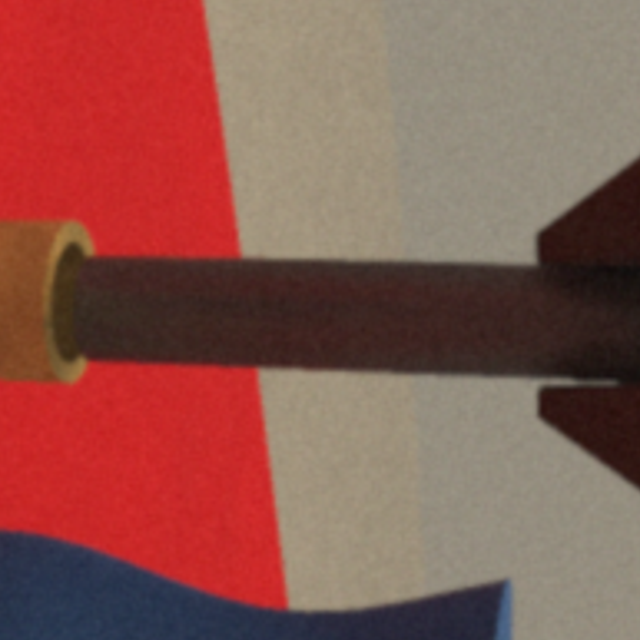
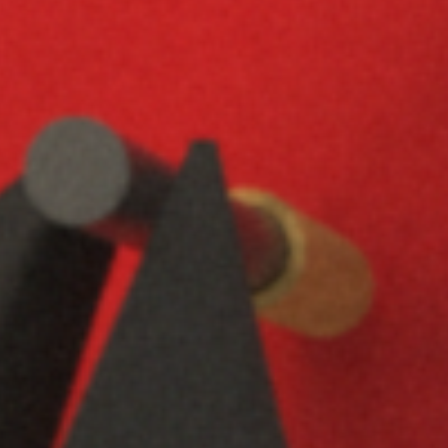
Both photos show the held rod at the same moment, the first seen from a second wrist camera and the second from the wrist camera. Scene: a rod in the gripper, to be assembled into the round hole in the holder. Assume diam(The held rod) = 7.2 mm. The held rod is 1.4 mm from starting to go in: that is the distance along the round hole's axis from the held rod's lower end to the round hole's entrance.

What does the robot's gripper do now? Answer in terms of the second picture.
It's lined up and straight, so slide it straight in.
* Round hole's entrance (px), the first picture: [72, 302]
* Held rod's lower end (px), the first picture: [91, 308]
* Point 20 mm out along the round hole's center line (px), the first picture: [365, 312]
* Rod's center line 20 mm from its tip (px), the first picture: [386, 317]
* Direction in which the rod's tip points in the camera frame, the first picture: [-0.93, -0.03, 0.36]
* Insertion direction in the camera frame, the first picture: [-0.93, -0.03, 0.36]
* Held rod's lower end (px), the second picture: [245, 248]
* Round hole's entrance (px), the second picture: [245, 249]
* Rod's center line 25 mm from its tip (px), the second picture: [180, 218]
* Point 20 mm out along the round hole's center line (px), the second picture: [195, 226]
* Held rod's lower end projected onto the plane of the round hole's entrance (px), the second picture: [249, 249]
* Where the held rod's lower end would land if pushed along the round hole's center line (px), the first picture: [72, 307]
